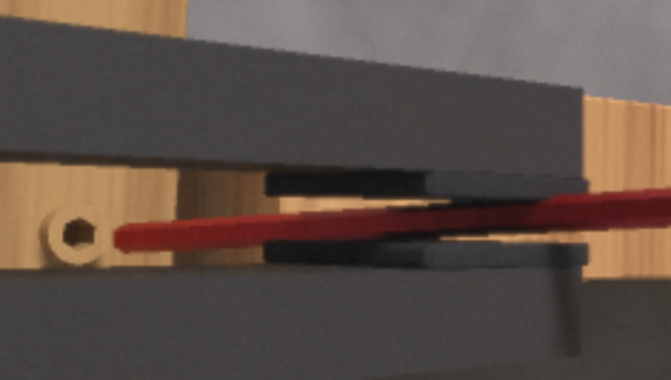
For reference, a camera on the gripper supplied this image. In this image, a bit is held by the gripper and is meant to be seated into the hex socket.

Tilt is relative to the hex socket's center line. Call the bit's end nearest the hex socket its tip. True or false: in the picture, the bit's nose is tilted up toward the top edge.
False
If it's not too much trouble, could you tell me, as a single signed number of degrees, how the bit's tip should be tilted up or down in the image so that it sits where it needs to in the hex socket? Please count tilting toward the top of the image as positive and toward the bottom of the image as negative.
+2°
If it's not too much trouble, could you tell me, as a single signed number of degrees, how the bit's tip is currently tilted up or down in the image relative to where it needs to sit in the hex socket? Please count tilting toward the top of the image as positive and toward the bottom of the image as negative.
-2°
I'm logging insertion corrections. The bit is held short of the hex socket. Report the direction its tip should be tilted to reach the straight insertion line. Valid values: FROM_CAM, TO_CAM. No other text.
FROM_CAM
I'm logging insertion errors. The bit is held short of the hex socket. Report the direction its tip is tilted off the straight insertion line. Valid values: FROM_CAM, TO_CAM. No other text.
TO_CAM
